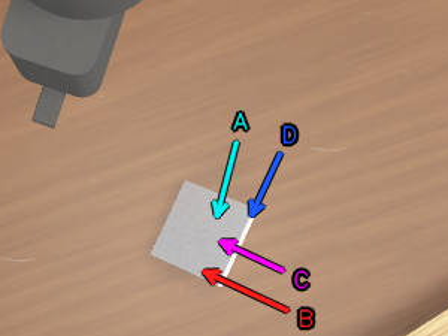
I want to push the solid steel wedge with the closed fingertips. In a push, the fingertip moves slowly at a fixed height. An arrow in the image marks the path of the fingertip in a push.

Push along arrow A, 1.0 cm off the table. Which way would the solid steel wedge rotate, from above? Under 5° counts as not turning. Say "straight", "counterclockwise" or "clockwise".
straight

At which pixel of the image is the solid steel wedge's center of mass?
[211, 236]

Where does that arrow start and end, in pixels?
From [236, 142] to [217, 215]
